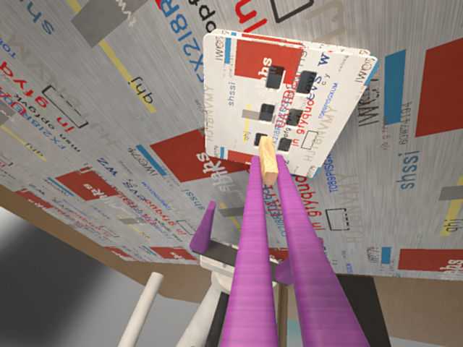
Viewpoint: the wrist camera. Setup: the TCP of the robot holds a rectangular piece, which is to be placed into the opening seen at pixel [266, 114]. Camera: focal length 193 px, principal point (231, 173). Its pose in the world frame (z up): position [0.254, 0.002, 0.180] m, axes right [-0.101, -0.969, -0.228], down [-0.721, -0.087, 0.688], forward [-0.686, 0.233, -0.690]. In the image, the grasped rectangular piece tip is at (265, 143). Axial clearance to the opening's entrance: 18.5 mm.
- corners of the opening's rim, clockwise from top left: (262, 103), (275, 106), (270, 123), (258, 121)
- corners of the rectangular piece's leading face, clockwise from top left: (261, 136), (272, 136), (268, 150), (257, 149)
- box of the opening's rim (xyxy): [258, 103, 275, 123]
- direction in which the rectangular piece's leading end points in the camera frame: [0.02, -0.78, 0.63]
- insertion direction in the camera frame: [0.23, -0.69, 0.69]
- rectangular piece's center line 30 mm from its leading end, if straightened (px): (259, 173)
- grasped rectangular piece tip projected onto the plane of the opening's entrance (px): (267, 129)
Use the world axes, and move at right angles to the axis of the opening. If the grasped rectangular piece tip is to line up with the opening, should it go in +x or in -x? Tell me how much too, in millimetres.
+x, 12.1 mm
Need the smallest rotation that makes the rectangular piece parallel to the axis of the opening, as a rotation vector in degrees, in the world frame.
[-11, 8, 0]
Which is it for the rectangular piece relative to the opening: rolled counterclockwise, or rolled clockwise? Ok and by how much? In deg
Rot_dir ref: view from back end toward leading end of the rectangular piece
clockwise, 1°
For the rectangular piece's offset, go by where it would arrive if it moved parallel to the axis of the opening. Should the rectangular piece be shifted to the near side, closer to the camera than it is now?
Yes
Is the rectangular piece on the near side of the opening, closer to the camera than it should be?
No
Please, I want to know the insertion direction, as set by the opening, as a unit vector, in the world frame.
[0.00, 0.00, -1.00]
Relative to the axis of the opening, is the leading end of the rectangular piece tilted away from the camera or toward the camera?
toward
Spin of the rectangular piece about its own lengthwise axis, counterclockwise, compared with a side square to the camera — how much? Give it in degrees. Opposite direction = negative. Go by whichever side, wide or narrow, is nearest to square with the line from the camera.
-18
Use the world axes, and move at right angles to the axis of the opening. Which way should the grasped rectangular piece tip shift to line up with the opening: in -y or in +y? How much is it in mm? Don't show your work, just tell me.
+y, 1.0 mm
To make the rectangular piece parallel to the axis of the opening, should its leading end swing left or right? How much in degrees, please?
right, 12°
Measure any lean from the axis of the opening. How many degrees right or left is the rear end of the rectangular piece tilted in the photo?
12° right.
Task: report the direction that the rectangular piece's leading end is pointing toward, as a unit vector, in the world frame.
[0.13, 0.20, -0.97]
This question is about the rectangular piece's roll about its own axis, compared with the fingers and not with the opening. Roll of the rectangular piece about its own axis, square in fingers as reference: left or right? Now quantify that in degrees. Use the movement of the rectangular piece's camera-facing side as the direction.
right, 11°
